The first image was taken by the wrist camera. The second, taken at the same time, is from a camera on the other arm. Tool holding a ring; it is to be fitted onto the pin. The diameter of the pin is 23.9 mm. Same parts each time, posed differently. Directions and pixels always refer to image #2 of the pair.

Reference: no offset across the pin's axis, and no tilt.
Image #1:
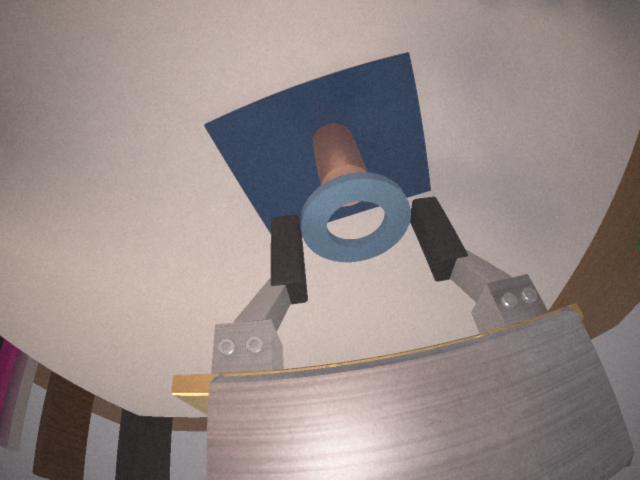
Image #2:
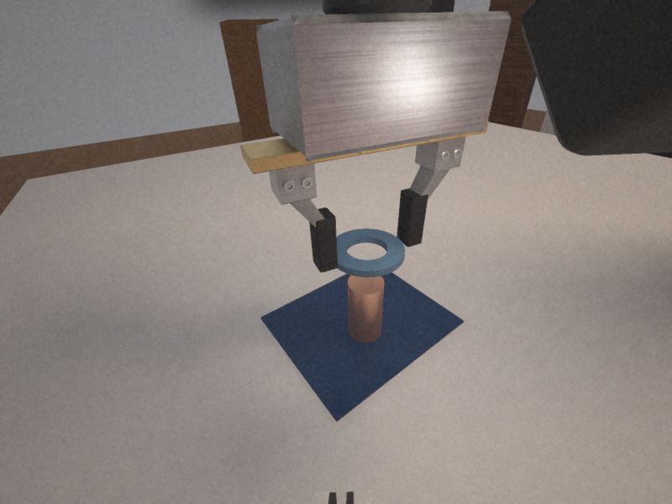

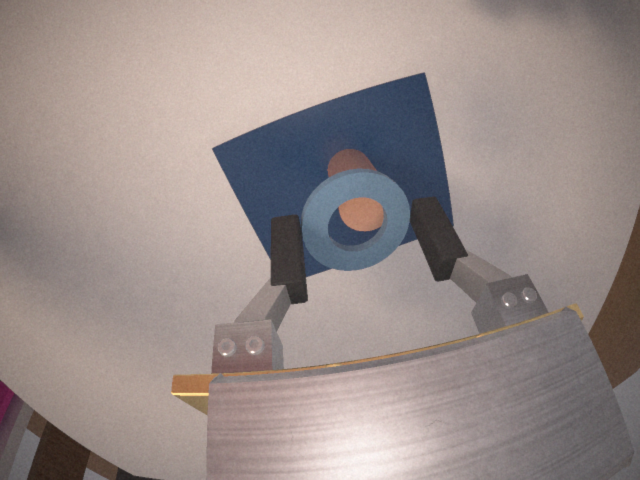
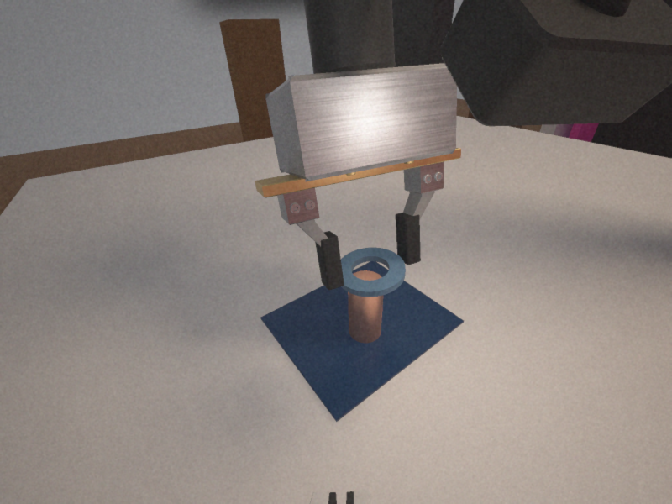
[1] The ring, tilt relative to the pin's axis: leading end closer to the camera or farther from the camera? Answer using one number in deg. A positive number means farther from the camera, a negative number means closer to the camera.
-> 1.8
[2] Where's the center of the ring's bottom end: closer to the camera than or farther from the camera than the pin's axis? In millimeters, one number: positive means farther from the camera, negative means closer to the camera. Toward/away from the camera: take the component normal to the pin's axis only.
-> 6.8

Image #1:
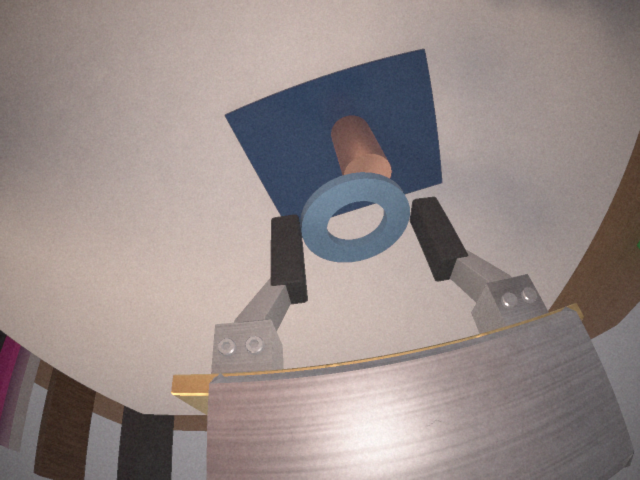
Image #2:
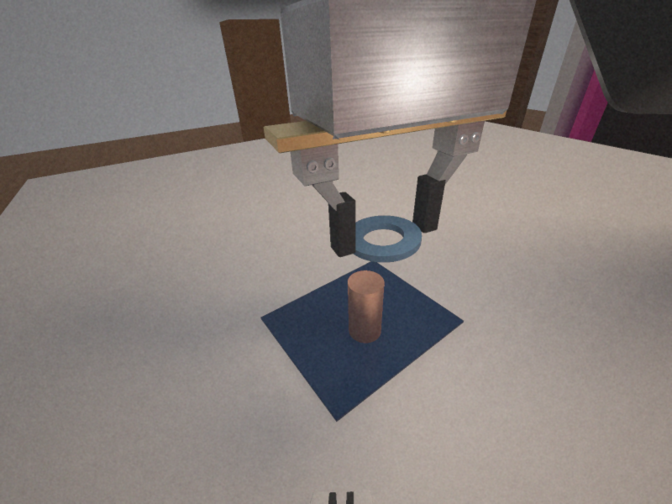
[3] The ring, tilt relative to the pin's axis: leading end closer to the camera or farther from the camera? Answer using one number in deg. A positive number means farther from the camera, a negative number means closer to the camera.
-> 1.4
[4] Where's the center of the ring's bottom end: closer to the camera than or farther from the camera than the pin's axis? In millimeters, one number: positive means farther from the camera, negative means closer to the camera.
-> 6.9

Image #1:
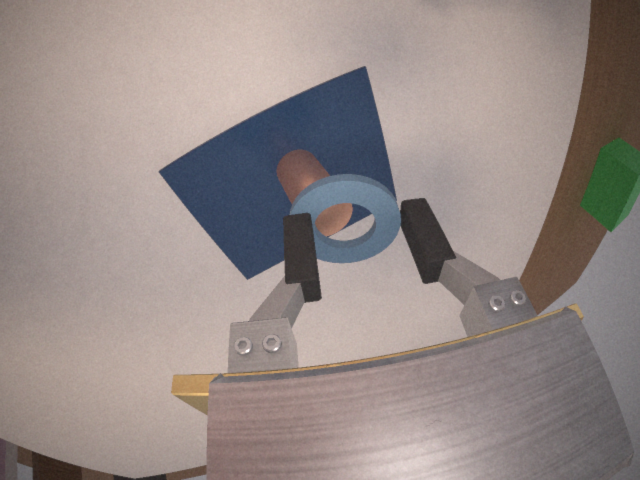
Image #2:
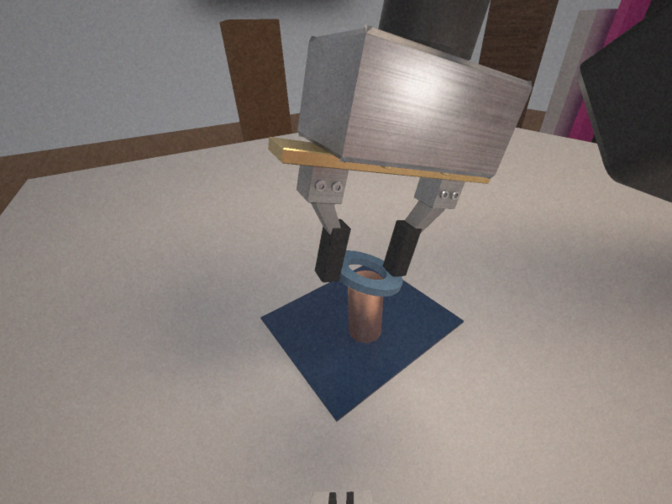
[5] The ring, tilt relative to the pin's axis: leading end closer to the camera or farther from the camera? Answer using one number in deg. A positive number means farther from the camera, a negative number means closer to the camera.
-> -11.8
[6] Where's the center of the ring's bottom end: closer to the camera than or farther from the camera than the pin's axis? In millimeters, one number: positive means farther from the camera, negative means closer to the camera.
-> -5.9

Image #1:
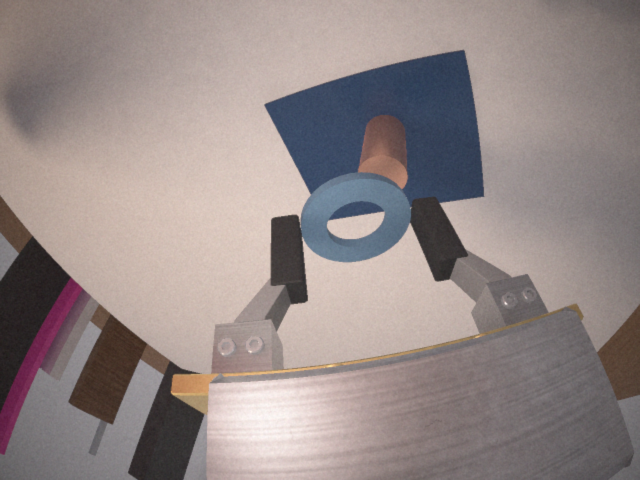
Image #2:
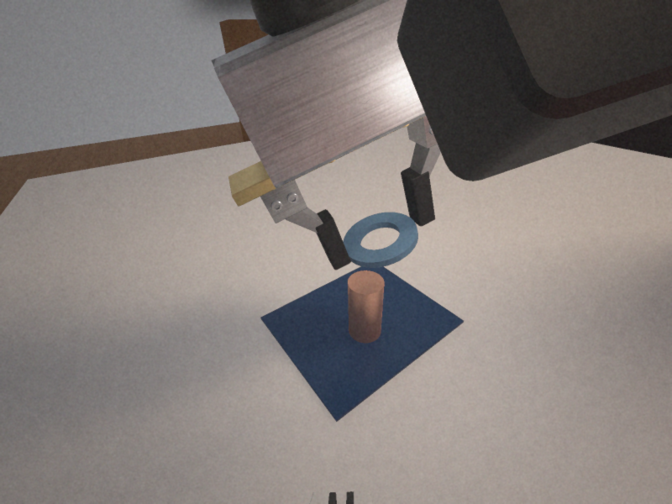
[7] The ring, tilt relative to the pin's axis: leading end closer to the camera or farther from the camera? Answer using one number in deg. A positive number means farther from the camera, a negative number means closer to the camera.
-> 8.4
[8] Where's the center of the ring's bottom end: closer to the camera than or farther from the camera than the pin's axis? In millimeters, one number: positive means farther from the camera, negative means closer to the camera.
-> 6.0
